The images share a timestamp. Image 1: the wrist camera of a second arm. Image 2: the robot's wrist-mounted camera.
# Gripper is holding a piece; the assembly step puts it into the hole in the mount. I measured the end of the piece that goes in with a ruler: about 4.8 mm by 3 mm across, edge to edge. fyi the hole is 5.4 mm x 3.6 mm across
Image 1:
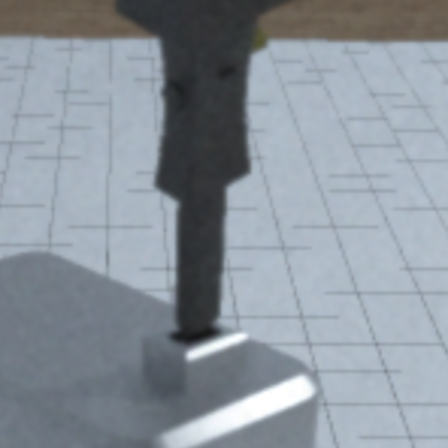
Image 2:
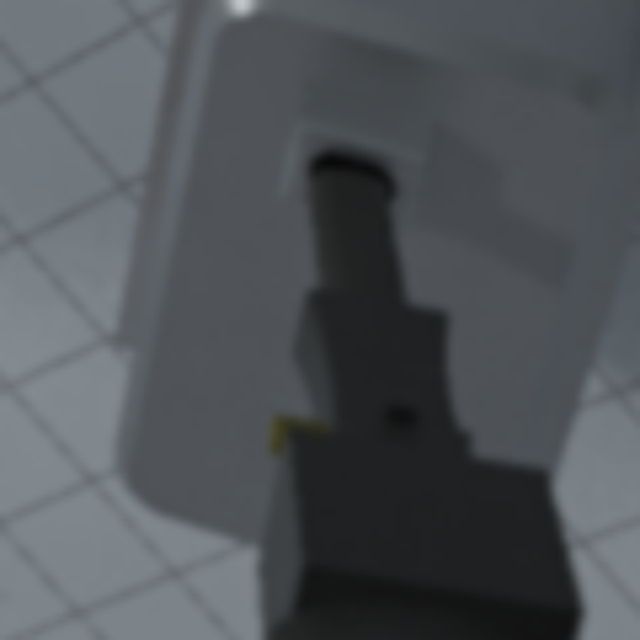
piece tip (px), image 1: (197, 319)
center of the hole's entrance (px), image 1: (195, 334)
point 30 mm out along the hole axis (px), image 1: (205, 0)
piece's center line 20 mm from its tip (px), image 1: (204, 136)
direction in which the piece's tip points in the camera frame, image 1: [-0.01, 0.62, 0.79]
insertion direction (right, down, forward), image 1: [-0.02, 0.83, 0.55]
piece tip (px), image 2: (346, 193)
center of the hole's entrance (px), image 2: (351, 180)
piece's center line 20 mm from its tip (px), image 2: (377, 379)
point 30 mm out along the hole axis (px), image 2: (243, 551)
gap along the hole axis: 1.6 mm
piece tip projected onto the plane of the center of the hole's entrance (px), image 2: (351, 177)
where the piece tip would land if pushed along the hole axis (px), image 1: (197, 334)
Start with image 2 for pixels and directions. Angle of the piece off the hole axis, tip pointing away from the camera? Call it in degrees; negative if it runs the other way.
+14
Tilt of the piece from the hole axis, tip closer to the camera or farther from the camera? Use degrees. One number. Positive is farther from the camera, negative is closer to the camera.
+14
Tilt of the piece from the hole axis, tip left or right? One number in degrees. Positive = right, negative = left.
-12
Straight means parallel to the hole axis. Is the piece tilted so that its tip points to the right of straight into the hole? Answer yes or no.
no
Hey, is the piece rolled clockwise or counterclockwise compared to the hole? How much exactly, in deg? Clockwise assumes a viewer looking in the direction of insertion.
0 degrees
